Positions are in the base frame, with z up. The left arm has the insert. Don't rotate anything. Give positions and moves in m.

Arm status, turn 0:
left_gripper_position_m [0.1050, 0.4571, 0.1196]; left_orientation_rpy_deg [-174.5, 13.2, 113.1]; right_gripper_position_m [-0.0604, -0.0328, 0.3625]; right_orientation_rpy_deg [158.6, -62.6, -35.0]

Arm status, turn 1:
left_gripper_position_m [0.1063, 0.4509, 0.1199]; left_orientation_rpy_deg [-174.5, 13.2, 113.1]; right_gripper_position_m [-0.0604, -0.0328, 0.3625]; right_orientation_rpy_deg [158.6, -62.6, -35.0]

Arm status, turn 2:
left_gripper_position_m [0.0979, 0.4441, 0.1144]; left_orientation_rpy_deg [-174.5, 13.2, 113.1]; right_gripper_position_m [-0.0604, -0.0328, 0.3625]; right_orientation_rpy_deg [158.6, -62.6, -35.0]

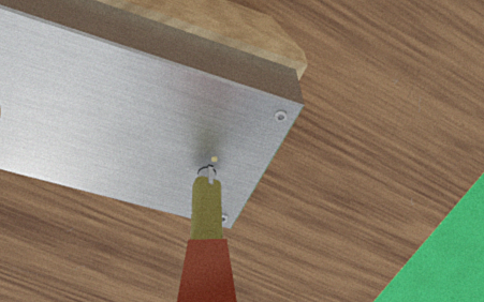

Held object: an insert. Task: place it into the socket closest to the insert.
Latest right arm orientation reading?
[158.6, -62.6, -35.0]
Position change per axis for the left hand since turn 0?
[-0.0071, -0.0130, -0.0052]
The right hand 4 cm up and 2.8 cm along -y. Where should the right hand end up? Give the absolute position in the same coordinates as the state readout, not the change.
[-0.0604, -0.0608, 0.4025]
